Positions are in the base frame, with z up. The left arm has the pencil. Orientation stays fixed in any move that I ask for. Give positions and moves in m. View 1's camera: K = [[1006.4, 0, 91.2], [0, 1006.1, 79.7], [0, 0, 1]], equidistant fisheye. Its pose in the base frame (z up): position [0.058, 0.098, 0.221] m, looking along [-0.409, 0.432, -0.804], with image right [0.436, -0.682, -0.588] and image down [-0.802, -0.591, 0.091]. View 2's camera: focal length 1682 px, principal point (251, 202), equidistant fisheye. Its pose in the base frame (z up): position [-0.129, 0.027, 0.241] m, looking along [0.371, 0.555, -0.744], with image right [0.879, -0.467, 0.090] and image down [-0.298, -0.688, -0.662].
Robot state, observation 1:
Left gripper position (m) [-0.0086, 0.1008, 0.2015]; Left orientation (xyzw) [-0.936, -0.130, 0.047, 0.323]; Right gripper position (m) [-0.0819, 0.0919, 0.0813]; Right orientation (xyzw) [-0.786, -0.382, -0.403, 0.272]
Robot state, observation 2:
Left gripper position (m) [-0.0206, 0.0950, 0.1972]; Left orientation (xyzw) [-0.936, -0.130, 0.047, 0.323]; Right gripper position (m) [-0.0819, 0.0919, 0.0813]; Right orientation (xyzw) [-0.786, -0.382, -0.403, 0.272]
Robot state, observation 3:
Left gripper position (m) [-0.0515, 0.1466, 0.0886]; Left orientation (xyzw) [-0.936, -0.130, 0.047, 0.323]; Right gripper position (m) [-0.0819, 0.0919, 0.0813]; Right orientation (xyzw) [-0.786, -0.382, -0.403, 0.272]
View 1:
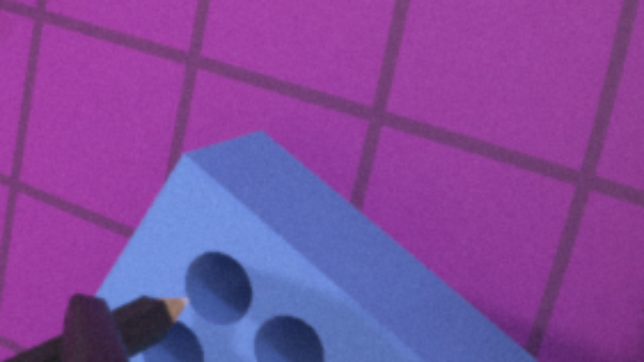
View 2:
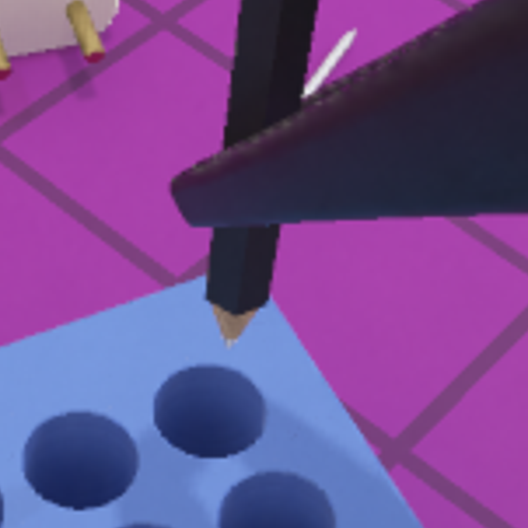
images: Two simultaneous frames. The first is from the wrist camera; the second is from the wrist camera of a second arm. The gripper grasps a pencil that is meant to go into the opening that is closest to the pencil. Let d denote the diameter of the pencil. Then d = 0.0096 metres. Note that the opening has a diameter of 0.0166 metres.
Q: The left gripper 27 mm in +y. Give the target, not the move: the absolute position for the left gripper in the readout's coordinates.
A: [-0.0515, 0.1736, 0.0886]

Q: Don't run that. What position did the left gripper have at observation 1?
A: [-0.0086, 0.1008, 0.2015]

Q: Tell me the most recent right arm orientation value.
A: [-0.786, -0.382, -0.403, 0.272]

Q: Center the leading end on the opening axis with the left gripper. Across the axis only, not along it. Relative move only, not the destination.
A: [-0.0020, -0.0003, 0.0000]
